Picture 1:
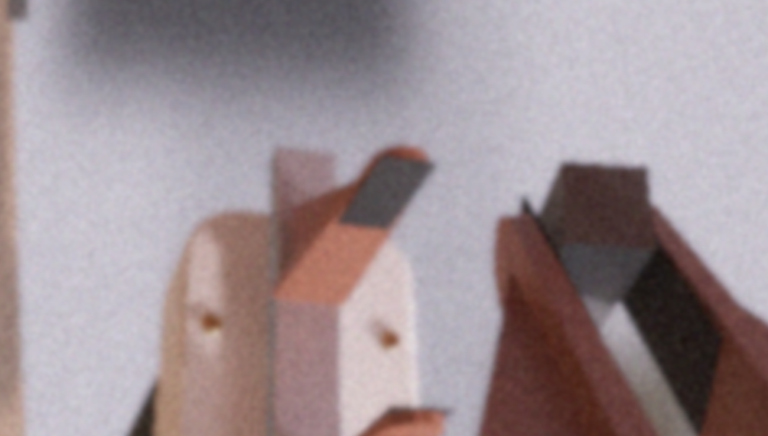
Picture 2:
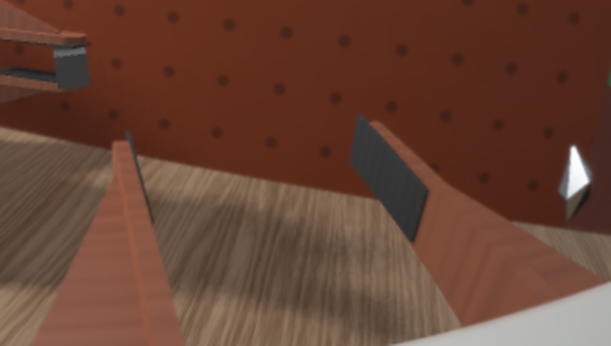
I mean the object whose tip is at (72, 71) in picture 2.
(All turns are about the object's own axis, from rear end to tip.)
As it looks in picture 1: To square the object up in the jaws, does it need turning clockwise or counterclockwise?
Counterclockwise

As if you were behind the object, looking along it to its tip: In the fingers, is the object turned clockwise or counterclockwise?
Clockwise

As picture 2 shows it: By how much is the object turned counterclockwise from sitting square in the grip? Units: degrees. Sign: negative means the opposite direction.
9

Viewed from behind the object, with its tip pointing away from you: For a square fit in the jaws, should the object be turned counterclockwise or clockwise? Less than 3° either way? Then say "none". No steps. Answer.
Counterclockwise
